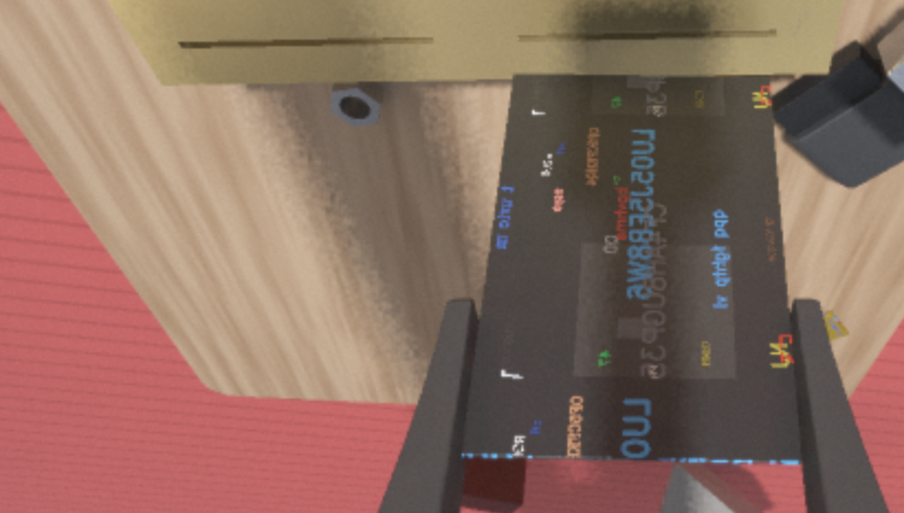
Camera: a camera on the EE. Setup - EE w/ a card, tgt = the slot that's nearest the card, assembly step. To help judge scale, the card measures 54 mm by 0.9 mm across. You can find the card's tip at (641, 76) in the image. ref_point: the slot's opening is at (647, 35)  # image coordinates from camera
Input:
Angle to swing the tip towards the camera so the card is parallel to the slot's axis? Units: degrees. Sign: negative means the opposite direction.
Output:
-2
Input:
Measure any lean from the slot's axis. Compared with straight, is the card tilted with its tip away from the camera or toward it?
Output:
It's tilted with its tip toward the camera.
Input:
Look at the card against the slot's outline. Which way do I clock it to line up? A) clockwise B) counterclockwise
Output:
B
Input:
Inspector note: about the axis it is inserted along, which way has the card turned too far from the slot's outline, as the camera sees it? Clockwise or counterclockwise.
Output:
clockwise
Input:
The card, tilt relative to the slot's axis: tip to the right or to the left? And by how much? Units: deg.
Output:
1° right
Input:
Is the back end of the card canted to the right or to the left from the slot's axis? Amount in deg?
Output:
1° left
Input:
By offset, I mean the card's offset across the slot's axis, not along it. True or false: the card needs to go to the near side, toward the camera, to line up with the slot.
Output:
True
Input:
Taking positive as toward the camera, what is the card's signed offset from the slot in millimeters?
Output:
-5 mm
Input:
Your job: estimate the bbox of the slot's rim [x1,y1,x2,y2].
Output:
[520, 30, 774, 41]
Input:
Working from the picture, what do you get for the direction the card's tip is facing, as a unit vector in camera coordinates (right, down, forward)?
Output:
[0.02, -0.86, 0.51]
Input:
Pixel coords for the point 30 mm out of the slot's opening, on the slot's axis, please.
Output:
(647, 138)
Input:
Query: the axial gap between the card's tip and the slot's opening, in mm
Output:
7
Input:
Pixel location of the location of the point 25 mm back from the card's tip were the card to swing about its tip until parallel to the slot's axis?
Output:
(641, 163)
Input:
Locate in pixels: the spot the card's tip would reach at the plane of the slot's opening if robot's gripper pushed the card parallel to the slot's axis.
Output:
(641, 54)
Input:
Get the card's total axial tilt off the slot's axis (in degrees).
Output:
2
